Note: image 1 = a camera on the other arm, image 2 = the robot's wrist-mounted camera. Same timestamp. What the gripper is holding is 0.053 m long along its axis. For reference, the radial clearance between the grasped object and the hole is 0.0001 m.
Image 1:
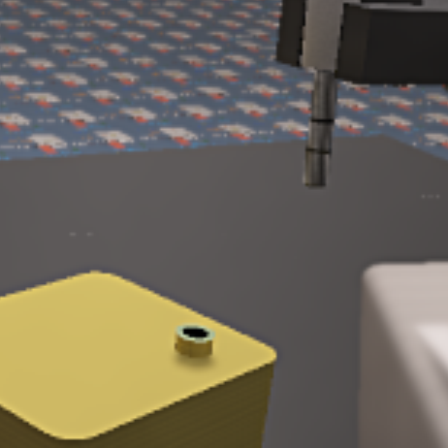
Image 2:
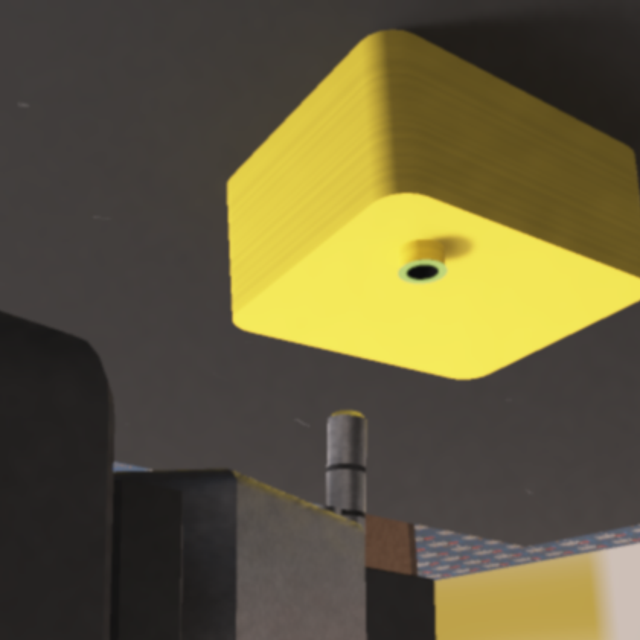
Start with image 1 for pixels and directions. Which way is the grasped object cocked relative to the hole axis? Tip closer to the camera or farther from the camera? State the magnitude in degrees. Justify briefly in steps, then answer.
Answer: If it were straight, the grasped object would be seen about 73° from end-on
It's seen about 78° from end-on
Its rear end leans 78 - 73 = 5° farther from the camera, so its tip points closer to the camera
Answer: Closer, 5 degrees
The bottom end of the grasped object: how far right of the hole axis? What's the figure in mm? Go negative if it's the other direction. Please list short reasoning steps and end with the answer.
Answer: Tip at (315, 186), hole at (195, 332)
Gap along the axis ≈ 37.0 mm
Pushed straight in, it lands at (293, 321)
Its miss has a component of 95.0 px right
Scale that way ≈ 3.97 px/mm
Offset = 95.0 / 3.97 = 23.9 mm
Answer: 23.9
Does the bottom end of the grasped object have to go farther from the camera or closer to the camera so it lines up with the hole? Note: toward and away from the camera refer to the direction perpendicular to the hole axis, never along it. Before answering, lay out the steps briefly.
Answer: Image 1: tip at (315, 186), hole at (195, 332)
Image 2: tip at (347, 414), hole at (422, 272)
Let g be the gap along the axis, d the offset away from image 1's camera, and s the offset to the right in image 1
s ≈ 23.9 mm
In image 1 it looks 40.2 mm out along the axis: 0.91 g + 0.41 d - 0.02 s = 40.2
In image 2 it looks -14.3 mm across the axis (right is positive): -0.99 d + 0.1 s = -14.3
Solving: g = 37.1 mm, d = 16.9 mm
Answer: Closer
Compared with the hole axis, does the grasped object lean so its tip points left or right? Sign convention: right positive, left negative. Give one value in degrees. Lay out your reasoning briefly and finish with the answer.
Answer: Tip at (315, 186)
30 mm back along its center line: (327, 67)
If it were straight, that would be at (334, 69)
The difference has a component of 6.6 px left
At about 4.14 px/mm, that's 6.6 / 4.14 = 1.6 mm
Its rear end leans asin(1.6 / 30) = 3° that way, so its tip points right
Answer: 3
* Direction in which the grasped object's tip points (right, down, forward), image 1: [-0.07, 0.97, 0.21]
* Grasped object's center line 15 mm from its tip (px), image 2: (346, 503)
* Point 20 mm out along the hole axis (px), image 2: (430, 367)
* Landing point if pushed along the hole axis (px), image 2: (334, 208)
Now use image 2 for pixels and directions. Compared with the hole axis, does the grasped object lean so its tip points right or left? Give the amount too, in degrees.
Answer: Right, 5 degrees
